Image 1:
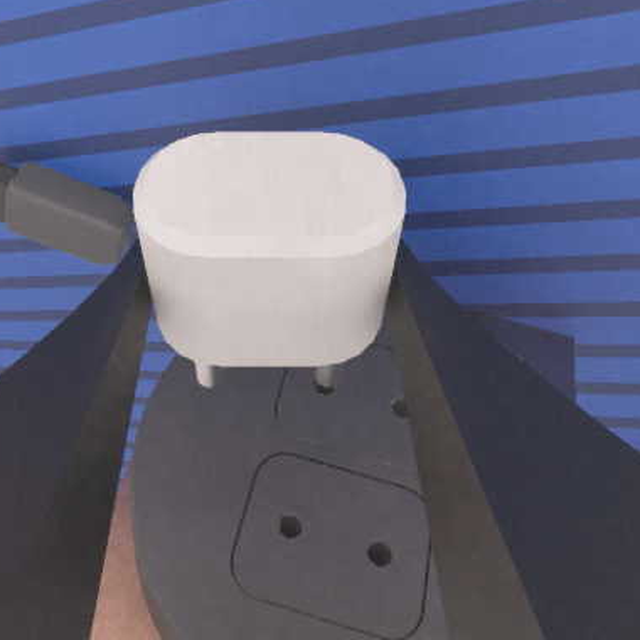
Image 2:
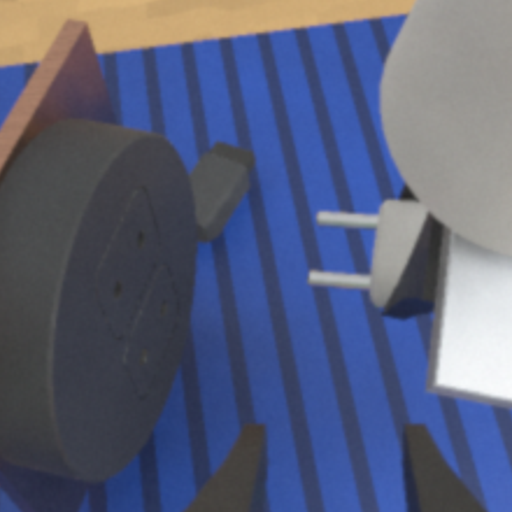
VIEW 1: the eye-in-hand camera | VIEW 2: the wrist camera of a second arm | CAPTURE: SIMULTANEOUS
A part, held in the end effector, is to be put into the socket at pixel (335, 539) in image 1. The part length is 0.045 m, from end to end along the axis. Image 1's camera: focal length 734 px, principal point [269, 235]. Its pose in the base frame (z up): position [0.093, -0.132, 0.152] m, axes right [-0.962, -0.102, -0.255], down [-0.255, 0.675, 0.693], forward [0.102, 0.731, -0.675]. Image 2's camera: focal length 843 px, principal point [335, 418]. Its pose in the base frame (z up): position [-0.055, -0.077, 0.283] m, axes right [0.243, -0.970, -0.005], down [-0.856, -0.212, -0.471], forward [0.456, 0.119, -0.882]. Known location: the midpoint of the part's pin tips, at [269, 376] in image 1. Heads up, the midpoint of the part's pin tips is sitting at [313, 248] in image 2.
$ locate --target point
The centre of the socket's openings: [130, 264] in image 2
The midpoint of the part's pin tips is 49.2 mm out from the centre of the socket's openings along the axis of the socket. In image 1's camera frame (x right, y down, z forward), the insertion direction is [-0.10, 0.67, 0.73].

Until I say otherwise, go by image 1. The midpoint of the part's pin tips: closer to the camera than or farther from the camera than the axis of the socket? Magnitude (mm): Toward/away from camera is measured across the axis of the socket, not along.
farther, 1.0 mm

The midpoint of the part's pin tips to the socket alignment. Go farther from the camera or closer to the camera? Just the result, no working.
closer

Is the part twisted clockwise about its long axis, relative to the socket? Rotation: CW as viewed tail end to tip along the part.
no

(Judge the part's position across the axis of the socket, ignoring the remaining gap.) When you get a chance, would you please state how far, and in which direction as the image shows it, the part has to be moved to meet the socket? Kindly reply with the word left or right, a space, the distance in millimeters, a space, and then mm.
right 19.9 mm

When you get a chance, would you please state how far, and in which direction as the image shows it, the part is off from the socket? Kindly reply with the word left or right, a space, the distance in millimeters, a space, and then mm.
left 19.9 mm

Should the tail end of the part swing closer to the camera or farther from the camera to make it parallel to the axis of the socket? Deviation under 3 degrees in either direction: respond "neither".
farther

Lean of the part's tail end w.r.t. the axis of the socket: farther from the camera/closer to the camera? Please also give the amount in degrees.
closer, 4 degrees
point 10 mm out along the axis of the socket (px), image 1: [343, 520]
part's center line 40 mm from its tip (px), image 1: [269, 210]
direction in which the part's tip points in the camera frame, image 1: [0.00, 0.64, 0.77]
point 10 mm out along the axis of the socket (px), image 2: [163, 270]
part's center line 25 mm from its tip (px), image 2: [397, 254]
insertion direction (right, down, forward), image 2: [-0.97, -0.21, 0.12]
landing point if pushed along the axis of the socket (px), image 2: [155, 217]
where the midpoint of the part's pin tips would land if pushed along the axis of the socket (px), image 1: [245, 501]

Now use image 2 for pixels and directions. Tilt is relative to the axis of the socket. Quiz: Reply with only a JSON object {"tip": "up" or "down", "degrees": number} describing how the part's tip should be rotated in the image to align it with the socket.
{"tip": "up", "degrees": 6}

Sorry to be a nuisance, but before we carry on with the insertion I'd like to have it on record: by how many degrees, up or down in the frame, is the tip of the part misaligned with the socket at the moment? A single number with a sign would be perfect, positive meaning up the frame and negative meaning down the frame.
-6°
